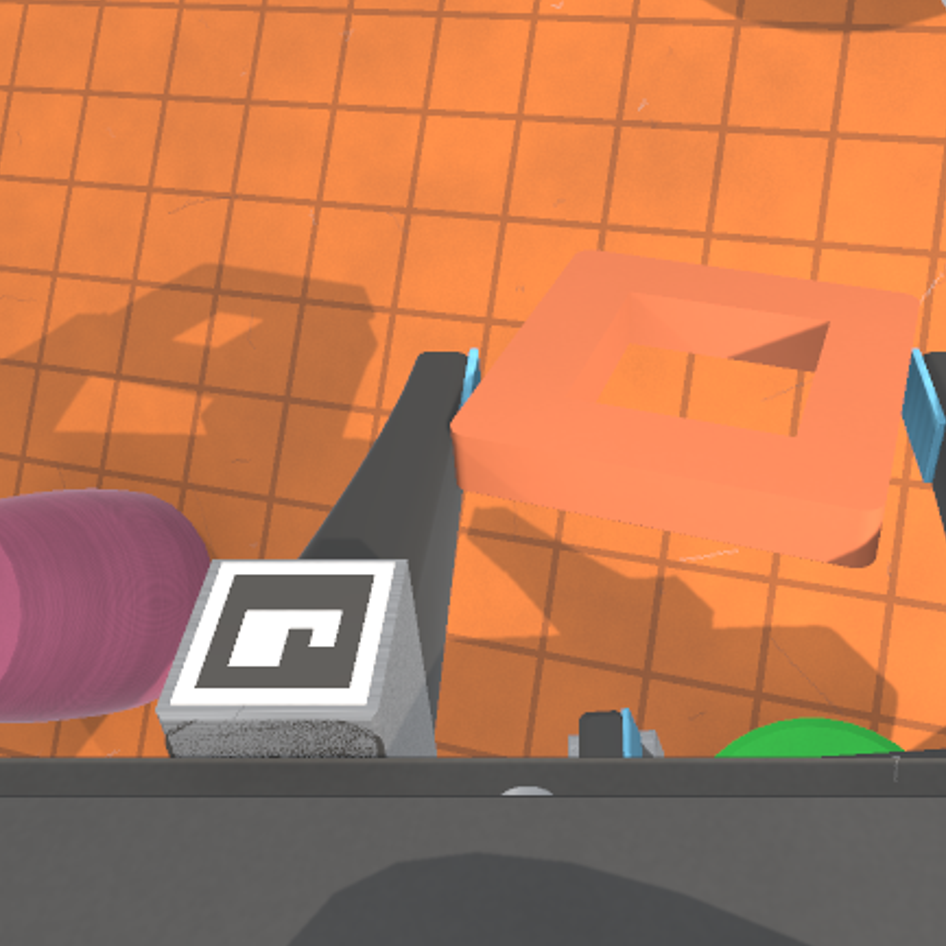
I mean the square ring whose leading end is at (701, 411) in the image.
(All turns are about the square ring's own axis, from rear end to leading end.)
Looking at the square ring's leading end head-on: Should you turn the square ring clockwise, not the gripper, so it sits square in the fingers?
yes
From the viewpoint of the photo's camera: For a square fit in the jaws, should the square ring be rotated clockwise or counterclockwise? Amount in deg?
counterclockwise, 17°
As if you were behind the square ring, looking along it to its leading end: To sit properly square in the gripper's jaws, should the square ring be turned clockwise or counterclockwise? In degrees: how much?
counterclockwise, 17°
